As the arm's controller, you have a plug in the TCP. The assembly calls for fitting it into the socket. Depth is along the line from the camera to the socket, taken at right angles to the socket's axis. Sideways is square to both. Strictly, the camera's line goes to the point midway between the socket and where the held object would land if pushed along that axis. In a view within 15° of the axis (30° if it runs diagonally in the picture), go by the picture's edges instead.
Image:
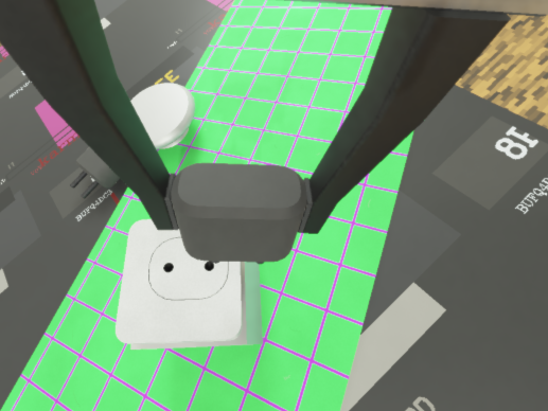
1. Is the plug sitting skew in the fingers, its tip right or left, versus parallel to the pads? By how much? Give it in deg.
0 degrees

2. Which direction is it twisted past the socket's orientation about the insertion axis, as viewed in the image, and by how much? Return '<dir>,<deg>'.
clockwise,2

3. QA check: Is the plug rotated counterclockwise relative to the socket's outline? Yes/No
No

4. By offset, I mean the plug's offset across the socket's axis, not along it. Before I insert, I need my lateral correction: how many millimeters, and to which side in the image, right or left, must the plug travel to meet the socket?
21.2 mm, left

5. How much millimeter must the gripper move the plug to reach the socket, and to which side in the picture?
21.2 mm to the left

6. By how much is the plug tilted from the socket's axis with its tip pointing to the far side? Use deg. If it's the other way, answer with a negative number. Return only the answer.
-10

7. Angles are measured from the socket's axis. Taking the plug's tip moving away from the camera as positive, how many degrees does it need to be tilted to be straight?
10°

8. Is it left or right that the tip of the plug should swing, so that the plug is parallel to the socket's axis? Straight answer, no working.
right

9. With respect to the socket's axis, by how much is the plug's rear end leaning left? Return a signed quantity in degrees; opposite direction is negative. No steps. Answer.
-7

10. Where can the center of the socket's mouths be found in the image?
(188,266)

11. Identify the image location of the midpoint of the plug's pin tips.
(238,259)

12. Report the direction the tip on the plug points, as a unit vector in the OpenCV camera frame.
[-0.06, 0.59, 0.80]

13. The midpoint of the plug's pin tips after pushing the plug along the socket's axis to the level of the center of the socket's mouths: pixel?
(238,266)
